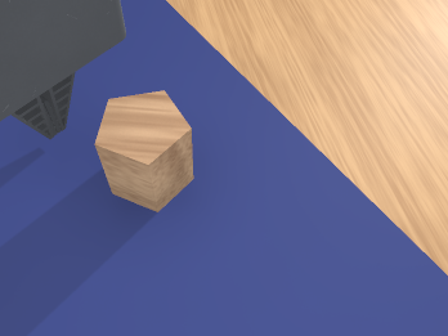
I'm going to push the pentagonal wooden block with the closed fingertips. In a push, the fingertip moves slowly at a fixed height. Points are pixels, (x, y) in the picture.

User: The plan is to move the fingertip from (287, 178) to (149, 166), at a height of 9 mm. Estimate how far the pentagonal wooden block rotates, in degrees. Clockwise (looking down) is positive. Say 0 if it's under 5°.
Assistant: 0

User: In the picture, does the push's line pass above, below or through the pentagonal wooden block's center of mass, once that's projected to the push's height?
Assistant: Through it

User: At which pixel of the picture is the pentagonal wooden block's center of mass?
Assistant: (147, 151)

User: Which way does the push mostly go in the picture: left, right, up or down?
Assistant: left
